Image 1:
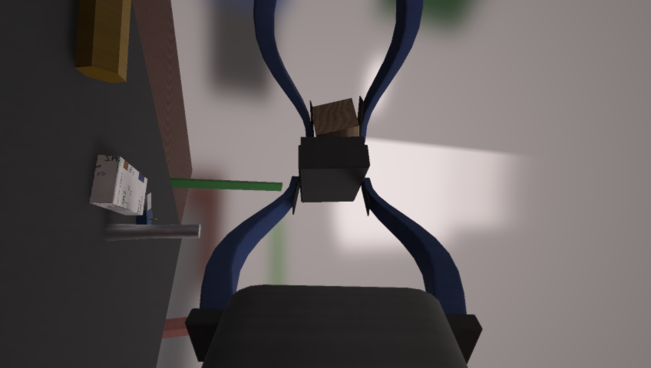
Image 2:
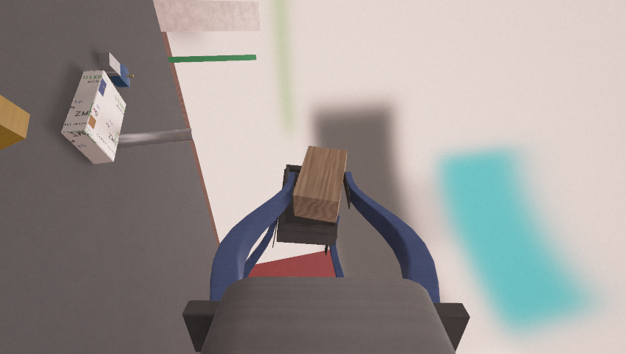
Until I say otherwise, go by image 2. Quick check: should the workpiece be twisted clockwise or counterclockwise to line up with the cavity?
counterclockwise
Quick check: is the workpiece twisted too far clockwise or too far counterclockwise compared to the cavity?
clockwise
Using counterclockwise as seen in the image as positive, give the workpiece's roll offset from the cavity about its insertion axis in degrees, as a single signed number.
-11
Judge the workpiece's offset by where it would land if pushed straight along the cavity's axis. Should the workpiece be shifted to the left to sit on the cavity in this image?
Yes
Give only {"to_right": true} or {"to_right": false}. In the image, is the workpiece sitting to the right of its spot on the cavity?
{"to_right": true}
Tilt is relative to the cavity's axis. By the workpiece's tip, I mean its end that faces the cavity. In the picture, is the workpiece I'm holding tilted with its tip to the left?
No
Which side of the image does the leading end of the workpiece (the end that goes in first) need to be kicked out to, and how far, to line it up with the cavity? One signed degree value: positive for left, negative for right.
7°
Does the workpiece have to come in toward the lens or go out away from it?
out
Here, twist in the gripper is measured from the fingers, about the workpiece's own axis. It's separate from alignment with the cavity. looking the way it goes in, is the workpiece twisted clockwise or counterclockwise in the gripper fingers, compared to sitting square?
clockwise
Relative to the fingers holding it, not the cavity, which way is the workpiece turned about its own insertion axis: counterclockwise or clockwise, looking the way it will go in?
Clockwise
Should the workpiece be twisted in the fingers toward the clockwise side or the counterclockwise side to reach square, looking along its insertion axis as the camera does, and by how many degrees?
the counterclockwise side, 11 degrees
